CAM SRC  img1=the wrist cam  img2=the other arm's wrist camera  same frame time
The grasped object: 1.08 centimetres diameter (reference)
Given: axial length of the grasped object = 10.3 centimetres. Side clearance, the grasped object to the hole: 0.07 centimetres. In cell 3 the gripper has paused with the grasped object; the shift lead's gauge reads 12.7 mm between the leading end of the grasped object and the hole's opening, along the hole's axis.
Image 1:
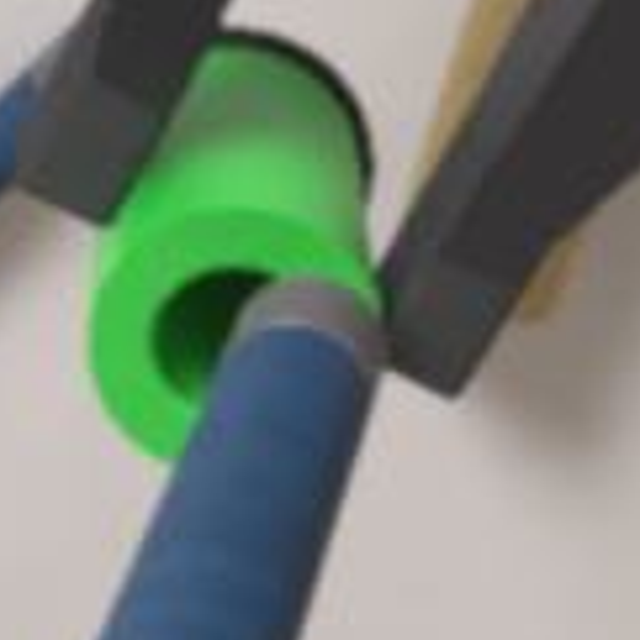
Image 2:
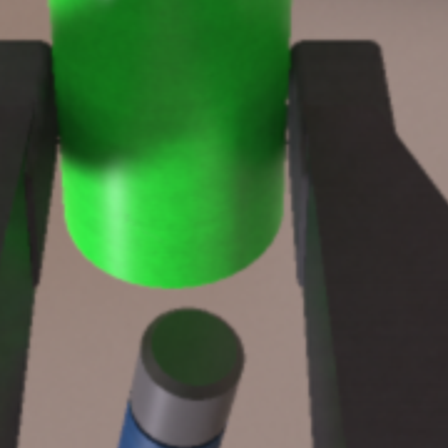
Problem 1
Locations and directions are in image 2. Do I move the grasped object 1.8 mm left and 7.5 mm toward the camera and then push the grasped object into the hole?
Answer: No. That move goes the wrong way. Tilt the grasped object's rear end 9° right and 5° toward the camera, pivoting on its leading end. Move the grasped object 1.8 mm left and 7.5 mm away from the camera. Then guide it straight in.
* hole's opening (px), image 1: (234, 347)
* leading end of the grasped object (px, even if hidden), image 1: (313, 342)
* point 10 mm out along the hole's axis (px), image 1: (236, 400)
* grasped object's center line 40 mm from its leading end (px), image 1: (217, 596)
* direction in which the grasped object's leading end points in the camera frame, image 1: [0.19, -0.45, 0.87]
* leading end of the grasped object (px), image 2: (194, 346)
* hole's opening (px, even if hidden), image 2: (174, 202)
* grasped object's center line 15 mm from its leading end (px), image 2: (173, 428)
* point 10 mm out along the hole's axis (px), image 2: (175, 271)
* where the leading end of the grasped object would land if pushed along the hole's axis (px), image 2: (193, 259)
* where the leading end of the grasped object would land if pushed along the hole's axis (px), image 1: (307, 276)

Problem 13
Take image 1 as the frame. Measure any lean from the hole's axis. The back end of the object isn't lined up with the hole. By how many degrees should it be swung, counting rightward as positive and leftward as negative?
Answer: +10°

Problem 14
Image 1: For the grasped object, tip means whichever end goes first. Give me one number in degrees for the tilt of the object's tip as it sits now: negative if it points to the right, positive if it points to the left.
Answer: -10°
